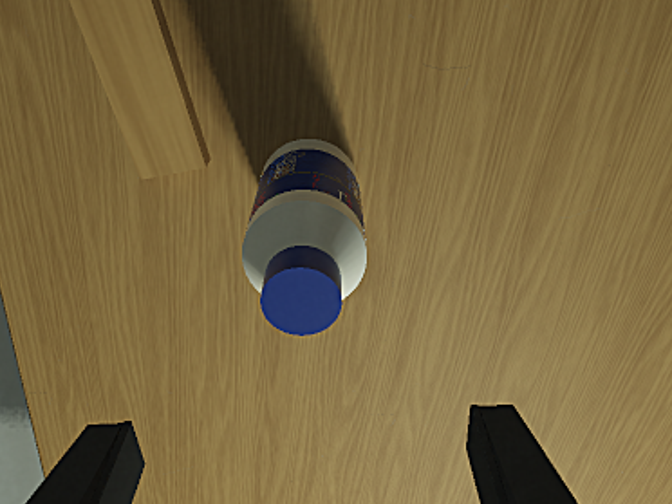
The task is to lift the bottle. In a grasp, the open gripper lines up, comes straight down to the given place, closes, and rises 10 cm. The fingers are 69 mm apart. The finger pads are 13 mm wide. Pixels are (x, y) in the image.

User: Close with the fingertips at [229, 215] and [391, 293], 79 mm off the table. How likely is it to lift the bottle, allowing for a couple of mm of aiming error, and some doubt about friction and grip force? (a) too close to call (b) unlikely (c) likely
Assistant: c
